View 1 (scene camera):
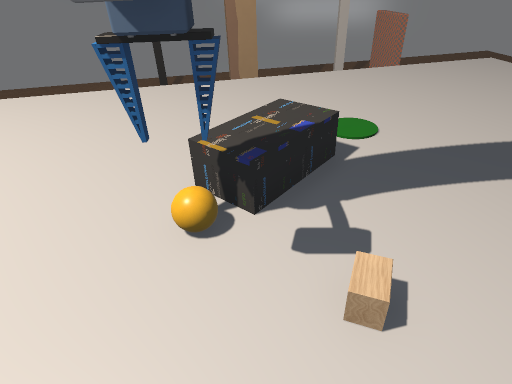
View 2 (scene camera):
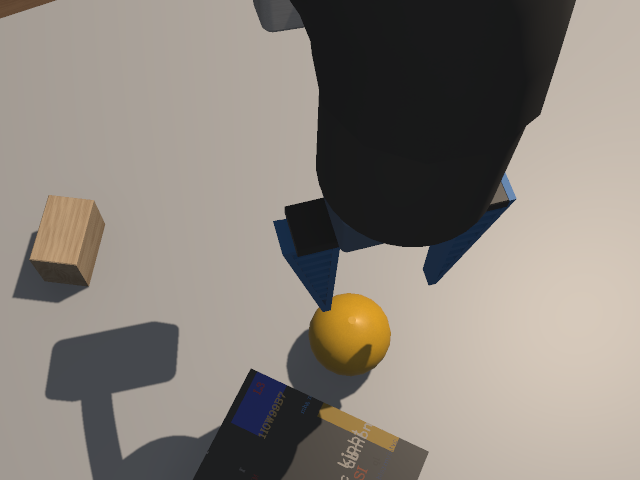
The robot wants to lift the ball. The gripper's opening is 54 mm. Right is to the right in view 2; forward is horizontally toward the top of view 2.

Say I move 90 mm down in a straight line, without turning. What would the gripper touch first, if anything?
The ball
